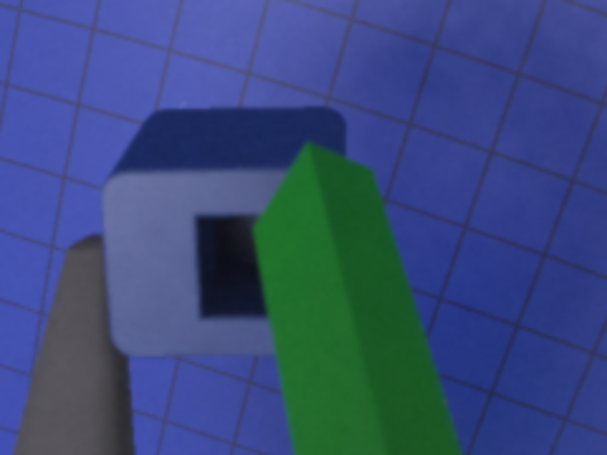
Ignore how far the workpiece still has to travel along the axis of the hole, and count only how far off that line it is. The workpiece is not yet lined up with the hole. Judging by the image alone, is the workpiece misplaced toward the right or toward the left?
Toward the right

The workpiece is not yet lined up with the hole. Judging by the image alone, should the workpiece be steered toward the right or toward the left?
Toward the left

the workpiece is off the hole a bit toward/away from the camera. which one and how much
toward, 12 mm

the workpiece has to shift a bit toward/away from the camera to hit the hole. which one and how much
away, 12 mm

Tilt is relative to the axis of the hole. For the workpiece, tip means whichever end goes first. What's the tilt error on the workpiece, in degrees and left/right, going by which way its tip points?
12° left

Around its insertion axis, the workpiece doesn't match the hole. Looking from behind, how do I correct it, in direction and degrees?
Counter-clockwise by 29°

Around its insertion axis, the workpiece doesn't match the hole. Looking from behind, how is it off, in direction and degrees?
Clockwise by 29°

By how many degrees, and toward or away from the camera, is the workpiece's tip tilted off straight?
15 degrees, toward the camera.

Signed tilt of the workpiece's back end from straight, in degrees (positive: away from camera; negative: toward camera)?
+15°
